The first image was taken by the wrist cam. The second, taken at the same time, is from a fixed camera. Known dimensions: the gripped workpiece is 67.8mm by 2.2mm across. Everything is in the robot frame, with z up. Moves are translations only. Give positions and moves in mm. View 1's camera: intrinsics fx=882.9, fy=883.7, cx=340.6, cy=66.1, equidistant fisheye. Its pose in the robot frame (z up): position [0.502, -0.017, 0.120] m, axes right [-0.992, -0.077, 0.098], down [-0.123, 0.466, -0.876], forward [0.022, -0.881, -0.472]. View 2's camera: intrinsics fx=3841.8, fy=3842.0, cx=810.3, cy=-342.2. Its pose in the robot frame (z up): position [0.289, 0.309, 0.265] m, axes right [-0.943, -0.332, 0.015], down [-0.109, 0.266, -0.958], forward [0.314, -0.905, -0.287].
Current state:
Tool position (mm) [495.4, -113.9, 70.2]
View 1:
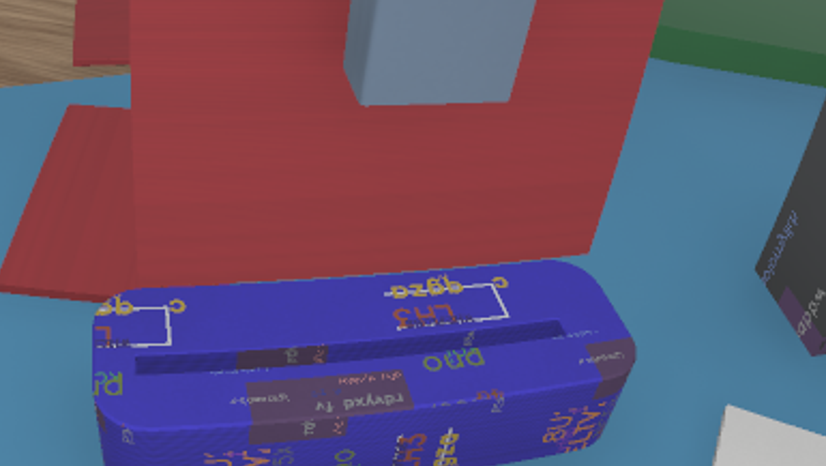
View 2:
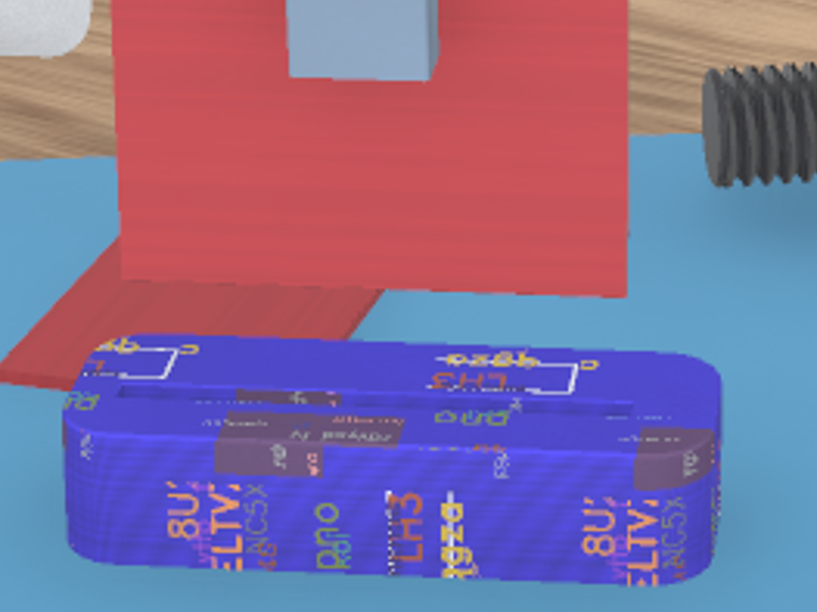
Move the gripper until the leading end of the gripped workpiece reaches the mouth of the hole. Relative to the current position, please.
[0.3, 0.3, -16.6]
